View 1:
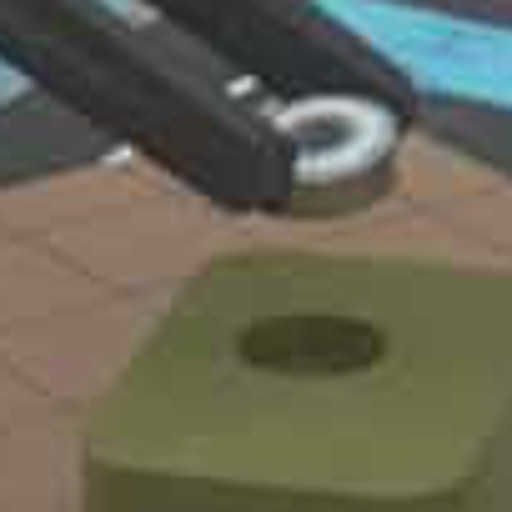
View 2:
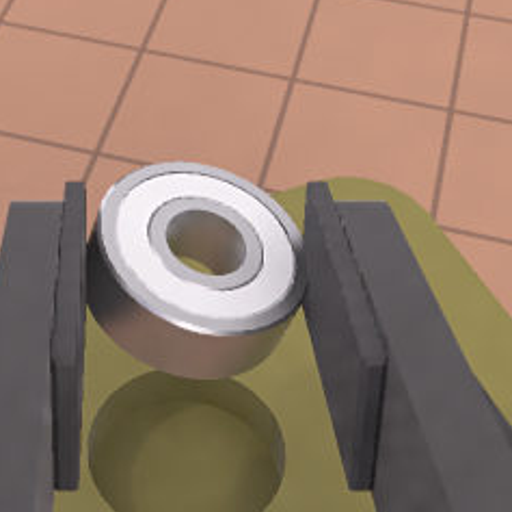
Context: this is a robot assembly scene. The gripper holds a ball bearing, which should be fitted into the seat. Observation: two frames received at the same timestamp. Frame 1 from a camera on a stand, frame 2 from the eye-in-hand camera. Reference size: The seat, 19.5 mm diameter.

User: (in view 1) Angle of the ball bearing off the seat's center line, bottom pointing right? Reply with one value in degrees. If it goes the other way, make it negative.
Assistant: +9
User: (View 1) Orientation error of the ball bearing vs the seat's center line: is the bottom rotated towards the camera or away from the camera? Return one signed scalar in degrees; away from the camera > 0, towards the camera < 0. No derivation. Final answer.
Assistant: +11
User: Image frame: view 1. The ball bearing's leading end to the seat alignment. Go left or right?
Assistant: Left
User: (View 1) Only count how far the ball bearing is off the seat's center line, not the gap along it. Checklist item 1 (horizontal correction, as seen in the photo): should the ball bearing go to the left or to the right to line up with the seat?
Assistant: Left
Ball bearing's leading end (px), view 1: (327, 178)
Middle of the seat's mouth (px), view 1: (311, 345)
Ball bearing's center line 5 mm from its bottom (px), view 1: (321, 144)
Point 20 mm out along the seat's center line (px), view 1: (310, 196)
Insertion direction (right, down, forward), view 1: [0.01, 0.93, 0.36]
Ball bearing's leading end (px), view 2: (184, 288)
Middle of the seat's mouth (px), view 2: (186, 448)
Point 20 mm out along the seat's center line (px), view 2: (195, 323)
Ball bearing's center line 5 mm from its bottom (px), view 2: (201, 251)
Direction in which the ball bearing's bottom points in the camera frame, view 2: [-0.25, 0.67, 0.70]
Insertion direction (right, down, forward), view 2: [0.00, 0.70, 0.72]
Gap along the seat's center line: 0.022 m
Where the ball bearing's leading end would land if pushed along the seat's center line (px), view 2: (175, 432)
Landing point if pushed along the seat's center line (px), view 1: (328, 346)
